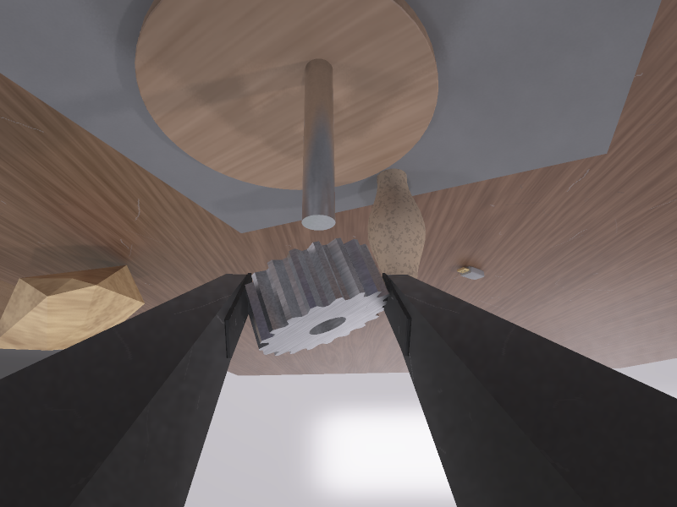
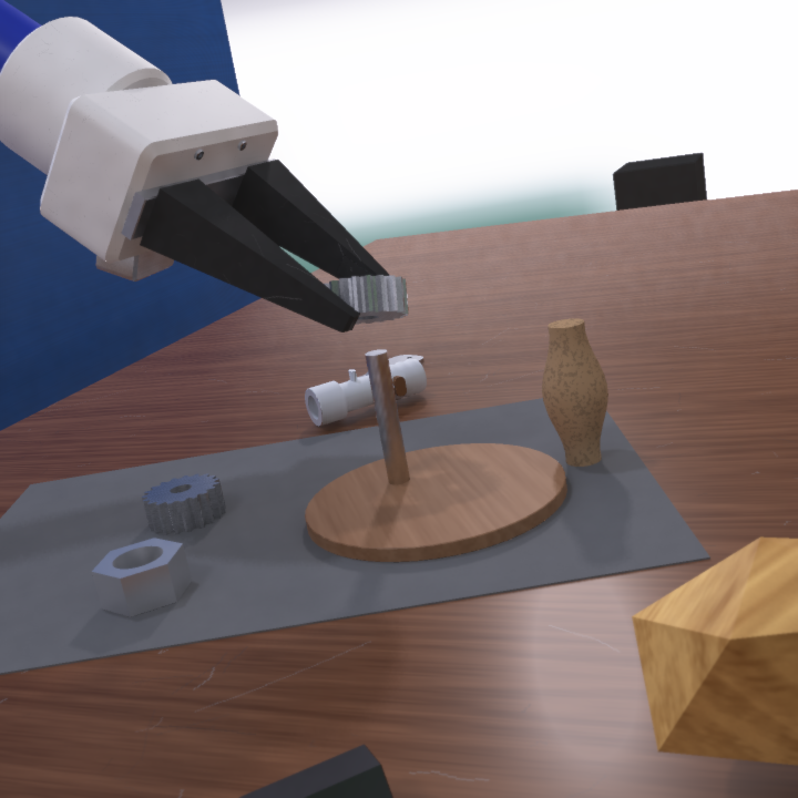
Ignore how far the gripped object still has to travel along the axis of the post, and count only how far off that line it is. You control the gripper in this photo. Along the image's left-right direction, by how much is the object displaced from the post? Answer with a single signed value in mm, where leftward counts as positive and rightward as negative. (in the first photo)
+2.8 mm
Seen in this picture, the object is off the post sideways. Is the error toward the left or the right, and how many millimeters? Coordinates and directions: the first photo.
Toward the left, 2.8 mm
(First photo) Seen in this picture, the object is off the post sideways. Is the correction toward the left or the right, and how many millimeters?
Toward the right, 2.8 mm
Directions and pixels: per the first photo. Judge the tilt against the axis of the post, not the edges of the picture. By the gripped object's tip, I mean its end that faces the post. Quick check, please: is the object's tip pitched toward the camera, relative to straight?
No
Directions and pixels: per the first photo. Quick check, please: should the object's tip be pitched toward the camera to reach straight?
Yes
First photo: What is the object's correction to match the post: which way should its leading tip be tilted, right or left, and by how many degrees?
Right, 20 degrees
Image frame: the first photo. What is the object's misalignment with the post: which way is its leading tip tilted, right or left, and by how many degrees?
Left, 20 degrees
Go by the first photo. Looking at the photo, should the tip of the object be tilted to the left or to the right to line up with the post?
To the right.
